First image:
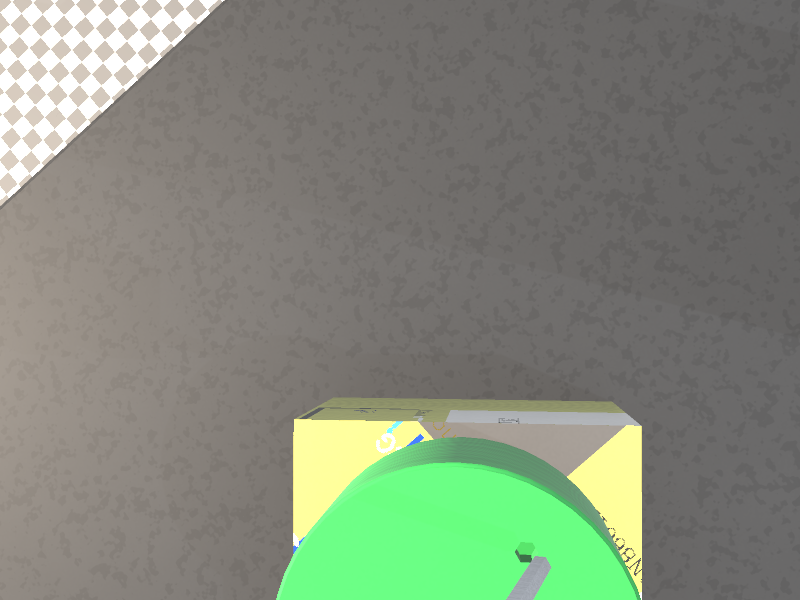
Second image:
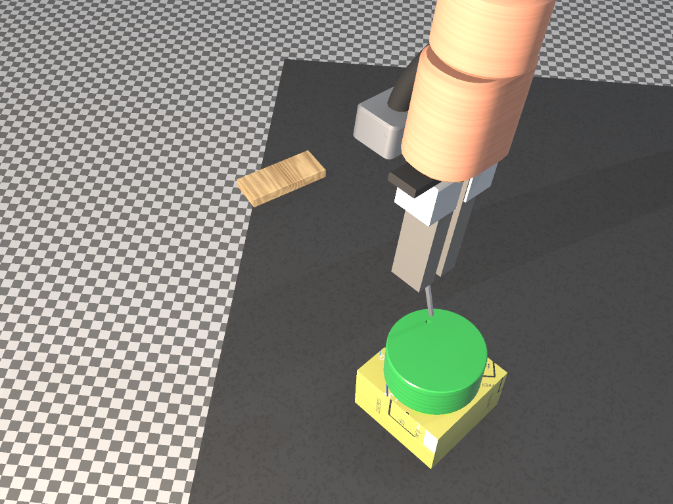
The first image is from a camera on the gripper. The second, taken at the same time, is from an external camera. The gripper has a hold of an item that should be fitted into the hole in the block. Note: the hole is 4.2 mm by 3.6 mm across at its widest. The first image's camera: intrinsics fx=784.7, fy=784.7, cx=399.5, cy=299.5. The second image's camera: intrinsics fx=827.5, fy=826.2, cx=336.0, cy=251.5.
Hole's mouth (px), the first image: (526, 552)
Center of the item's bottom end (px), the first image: (540, 565)
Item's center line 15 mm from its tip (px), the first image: (523, 594)
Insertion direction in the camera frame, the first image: [0.12, 0.01, 0.99]
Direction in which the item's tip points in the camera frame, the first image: [0.35, 0.03, 0.94]
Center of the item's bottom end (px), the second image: (431, 314)
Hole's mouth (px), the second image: (428, 321)
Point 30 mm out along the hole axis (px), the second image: (432, 295)
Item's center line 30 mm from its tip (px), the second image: (428, 293)
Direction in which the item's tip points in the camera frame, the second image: [0.15, 0.53, 0.84]
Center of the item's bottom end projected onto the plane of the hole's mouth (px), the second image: (430, 320)
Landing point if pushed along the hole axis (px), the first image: (538, 553)
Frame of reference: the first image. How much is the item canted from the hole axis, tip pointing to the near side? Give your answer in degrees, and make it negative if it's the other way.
-3
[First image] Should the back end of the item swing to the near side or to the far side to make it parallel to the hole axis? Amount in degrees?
Far side, 3 deg
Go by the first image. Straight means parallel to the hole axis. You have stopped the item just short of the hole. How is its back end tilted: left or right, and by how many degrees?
Left, 13°
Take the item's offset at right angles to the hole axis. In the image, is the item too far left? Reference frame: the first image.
No
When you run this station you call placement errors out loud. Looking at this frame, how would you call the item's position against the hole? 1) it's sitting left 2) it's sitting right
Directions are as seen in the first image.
2
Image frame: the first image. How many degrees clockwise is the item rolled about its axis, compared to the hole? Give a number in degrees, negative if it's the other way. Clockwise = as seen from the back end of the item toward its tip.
0
